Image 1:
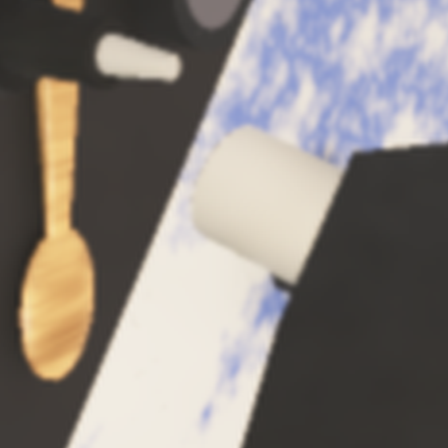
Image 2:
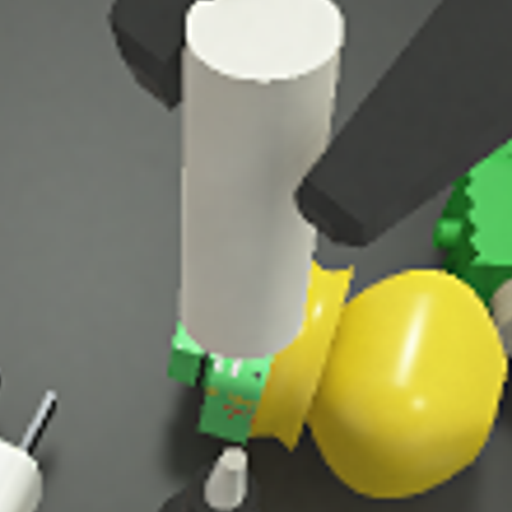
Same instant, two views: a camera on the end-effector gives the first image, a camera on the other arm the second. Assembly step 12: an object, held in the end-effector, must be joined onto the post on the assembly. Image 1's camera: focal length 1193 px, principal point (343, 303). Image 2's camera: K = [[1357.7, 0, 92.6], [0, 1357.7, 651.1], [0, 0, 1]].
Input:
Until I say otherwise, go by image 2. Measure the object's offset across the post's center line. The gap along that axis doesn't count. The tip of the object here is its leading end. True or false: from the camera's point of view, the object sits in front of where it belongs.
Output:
False
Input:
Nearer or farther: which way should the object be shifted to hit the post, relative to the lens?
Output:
Nearer
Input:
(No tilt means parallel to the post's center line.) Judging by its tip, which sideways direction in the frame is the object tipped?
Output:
Right
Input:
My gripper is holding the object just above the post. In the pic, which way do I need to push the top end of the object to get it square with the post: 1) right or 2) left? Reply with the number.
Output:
1
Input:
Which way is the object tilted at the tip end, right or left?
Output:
Right
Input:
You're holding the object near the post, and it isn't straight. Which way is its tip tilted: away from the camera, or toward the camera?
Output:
toward
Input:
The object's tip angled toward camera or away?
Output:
toward
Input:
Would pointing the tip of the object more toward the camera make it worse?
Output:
Yes
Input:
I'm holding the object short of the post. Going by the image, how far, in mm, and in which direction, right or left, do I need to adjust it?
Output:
4 mm, right
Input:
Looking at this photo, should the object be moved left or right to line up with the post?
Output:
It should be moved right.
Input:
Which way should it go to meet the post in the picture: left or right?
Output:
Right
